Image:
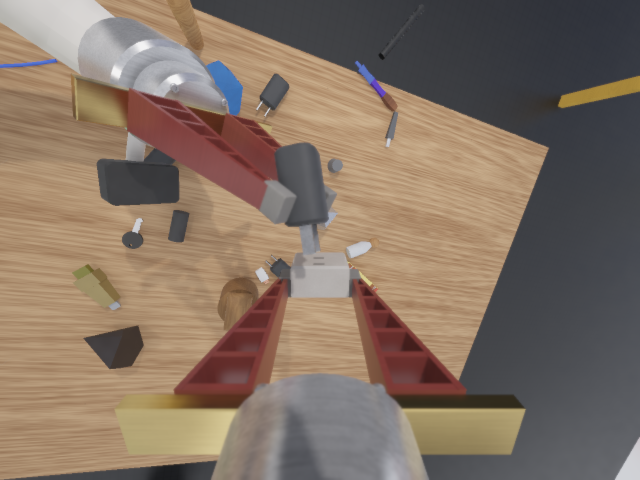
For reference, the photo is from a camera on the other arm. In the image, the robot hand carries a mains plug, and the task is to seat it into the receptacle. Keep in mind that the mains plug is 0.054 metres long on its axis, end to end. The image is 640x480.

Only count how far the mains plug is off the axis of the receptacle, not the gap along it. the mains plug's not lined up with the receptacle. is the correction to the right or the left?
to the right
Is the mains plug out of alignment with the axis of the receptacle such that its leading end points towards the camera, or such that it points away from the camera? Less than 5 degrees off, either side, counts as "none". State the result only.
towards
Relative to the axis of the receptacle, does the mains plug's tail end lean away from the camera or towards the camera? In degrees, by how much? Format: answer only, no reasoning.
13 degrees away
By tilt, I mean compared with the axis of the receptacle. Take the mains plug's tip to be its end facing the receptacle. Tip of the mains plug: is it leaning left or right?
Right.
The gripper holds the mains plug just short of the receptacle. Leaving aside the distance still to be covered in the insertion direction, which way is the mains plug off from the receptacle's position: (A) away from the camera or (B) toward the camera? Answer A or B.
B
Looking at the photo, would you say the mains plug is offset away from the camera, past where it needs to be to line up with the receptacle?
No
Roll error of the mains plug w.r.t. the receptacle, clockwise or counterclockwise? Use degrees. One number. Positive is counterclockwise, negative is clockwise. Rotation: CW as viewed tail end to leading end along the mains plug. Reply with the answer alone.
-10
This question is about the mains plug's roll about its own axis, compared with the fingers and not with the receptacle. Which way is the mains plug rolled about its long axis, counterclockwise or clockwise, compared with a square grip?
counterclockwise
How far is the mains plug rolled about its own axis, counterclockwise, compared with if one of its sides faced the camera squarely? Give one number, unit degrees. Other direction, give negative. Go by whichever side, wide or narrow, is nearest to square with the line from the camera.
-13
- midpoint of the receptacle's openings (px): (318, 260)
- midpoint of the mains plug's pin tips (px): (312, 253)
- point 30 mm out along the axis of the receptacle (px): (318, 218)
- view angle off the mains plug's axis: 86 degrees
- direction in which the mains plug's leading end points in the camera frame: [0.14, 0.99, 0.02]
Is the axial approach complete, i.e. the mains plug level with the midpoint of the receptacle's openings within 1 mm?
no
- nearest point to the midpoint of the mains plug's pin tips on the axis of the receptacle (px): (318, 235)
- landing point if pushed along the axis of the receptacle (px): (312, 285)
